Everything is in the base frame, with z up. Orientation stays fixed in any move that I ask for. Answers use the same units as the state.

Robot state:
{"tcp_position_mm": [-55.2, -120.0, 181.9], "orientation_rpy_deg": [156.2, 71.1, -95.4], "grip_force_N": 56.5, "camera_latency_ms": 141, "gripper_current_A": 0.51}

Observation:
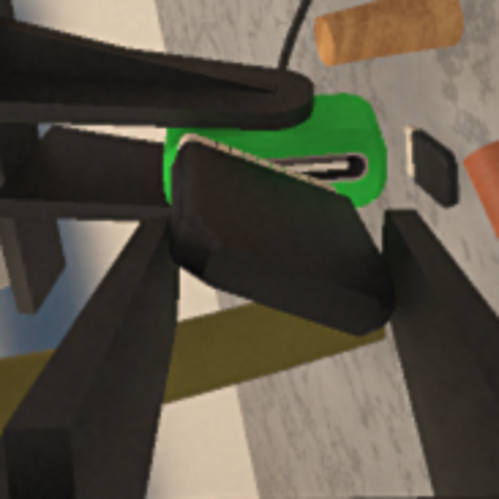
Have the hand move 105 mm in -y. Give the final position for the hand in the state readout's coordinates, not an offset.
[-55.2, -225.0, 181.9]
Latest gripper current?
0.51 A
